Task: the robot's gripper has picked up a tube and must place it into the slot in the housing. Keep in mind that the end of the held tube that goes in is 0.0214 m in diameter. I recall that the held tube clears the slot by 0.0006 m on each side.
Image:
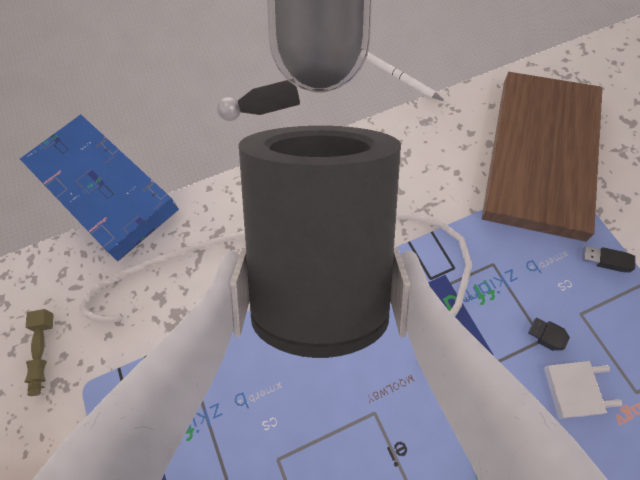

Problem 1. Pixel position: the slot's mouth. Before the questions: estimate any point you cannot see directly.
(319, 142)
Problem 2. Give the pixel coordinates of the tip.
(319, 90)
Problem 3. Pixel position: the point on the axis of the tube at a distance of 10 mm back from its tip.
(319, 41)
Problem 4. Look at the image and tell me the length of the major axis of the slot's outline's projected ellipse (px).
101
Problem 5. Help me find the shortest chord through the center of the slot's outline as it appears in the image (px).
24
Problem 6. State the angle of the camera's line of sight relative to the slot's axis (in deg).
76
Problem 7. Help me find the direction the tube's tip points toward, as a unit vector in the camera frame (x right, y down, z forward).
[0.00, 0.89, 0.45]
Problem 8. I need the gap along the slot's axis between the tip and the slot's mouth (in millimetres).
11
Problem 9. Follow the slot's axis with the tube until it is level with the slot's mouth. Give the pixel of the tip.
(319, 138)
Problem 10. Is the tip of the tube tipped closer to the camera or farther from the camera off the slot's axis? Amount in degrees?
2 deg farther
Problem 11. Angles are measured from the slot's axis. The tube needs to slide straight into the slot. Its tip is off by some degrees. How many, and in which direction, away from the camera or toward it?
2 degrees, away from the camera.
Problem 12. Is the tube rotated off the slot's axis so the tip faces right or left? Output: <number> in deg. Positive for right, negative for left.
0
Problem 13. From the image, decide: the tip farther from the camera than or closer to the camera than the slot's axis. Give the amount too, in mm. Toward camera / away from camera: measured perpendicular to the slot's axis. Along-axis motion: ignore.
3 mm farther
